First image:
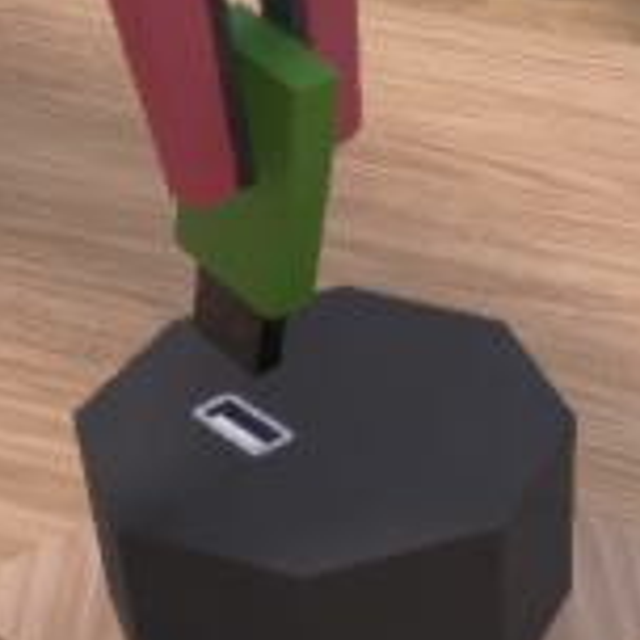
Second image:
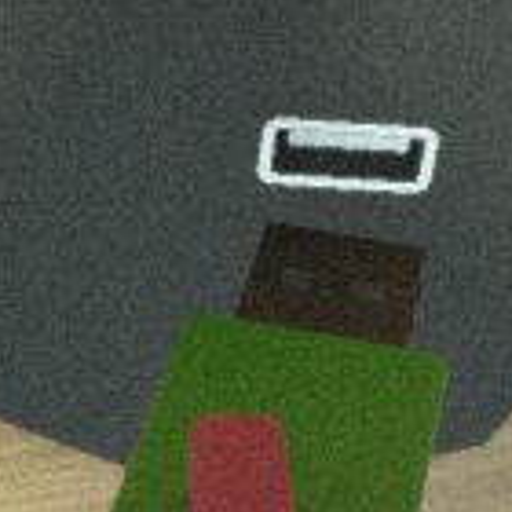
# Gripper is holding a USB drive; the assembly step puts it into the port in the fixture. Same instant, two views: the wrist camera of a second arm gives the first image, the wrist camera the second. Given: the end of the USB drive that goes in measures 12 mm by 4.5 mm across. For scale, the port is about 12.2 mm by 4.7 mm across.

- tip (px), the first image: (236, 347)
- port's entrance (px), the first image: (242, 424)
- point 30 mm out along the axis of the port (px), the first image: (217, 221)
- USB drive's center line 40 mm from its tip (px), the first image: (264, 72)
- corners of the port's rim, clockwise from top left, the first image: (200, 412), (228, 398), (286, 436), (257, 451)
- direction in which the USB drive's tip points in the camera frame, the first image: [-0.23, 0.67, 0.70]
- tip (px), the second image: (344, 254)
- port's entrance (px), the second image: (347, 155)
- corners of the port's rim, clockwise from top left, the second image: (275, 126), (427, 137), (418, 183), (268, 173)
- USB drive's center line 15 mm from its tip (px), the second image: (304, 398)
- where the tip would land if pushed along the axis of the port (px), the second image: (336, 153)
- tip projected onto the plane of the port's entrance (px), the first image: (246, 427)
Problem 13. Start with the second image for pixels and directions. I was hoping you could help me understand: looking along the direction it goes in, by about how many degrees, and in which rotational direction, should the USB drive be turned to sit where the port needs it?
3.3° clockwise
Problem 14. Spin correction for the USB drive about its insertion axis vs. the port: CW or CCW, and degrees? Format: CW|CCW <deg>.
CW 3.3
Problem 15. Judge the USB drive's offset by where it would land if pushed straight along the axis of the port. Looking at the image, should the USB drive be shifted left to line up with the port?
No
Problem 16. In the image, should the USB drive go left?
No
